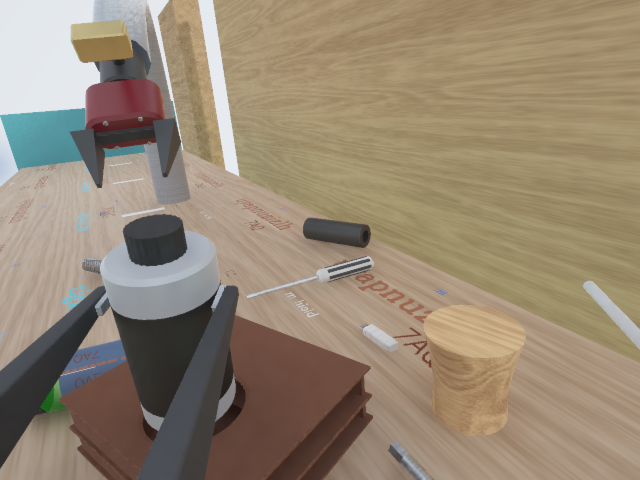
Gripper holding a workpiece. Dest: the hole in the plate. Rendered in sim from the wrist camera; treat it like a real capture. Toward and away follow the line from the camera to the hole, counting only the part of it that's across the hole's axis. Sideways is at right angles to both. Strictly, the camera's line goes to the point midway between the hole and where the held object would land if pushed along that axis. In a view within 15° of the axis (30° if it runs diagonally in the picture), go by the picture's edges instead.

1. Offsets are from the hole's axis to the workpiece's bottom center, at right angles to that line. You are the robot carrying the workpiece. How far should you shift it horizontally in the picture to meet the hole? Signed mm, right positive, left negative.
+1.2 mm
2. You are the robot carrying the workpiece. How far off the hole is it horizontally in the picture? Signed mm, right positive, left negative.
-1.2 mm
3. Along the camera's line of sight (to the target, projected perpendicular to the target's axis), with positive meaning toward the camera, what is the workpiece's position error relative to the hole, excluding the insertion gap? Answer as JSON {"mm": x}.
{"mm": 2.2}
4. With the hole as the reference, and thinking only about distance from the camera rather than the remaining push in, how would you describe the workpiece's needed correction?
Further from the camera
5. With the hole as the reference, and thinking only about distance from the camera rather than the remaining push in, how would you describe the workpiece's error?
Closer to the camera than the target
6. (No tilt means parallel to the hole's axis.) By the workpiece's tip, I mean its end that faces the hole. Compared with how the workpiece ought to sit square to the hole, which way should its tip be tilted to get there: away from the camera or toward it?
Toward it
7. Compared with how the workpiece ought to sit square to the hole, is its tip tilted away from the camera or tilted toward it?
Away from the camera
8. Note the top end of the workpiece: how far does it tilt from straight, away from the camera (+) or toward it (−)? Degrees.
-9°
